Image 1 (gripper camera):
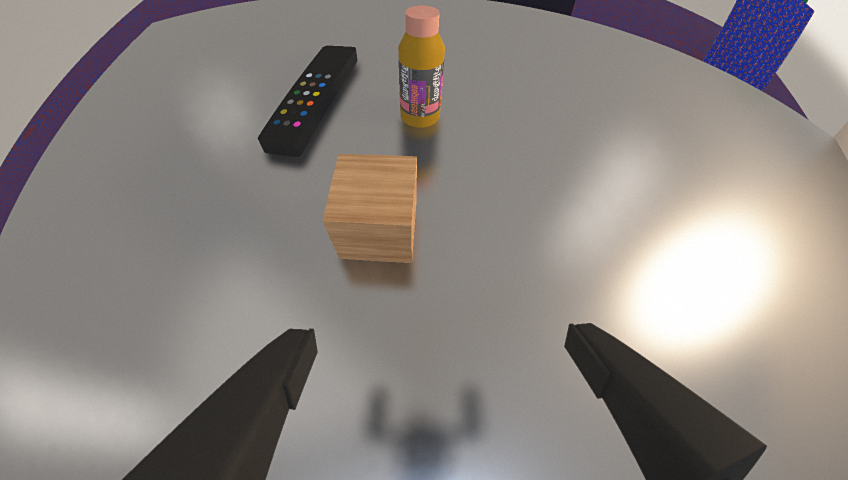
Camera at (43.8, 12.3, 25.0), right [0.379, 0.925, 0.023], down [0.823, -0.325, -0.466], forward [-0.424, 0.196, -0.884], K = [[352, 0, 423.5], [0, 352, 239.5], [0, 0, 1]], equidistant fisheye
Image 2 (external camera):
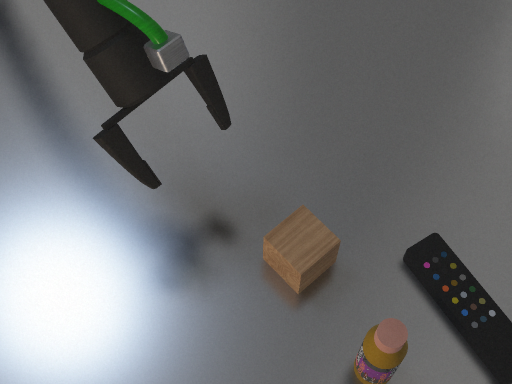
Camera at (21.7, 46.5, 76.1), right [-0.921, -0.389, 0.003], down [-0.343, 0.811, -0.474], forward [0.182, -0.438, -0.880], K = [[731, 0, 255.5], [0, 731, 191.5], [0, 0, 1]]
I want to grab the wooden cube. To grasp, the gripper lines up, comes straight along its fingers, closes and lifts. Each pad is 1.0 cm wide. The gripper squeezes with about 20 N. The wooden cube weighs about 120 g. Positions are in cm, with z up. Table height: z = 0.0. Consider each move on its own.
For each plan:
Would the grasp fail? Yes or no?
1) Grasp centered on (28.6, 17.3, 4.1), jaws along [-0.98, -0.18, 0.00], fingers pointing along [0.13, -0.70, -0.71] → Yes
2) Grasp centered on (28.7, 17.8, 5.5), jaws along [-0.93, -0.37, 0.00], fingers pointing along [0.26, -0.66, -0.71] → Yes
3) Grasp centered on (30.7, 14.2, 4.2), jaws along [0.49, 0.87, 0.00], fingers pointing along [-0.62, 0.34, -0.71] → No
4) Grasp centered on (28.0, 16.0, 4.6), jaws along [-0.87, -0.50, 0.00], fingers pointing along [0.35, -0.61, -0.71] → Yes
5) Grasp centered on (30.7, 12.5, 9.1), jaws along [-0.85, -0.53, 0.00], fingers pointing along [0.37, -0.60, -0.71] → Yes
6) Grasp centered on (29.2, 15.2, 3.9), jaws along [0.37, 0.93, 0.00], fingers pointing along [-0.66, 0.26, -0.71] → No
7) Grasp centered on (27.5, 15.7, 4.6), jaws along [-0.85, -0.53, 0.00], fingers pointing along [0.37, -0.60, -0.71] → Yes
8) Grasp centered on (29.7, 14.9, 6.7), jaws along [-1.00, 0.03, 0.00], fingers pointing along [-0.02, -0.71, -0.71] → Yes
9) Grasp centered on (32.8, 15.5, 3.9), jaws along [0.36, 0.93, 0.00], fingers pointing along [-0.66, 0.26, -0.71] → Yes
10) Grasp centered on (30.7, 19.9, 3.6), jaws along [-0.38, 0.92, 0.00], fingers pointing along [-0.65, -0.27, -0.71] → Yes
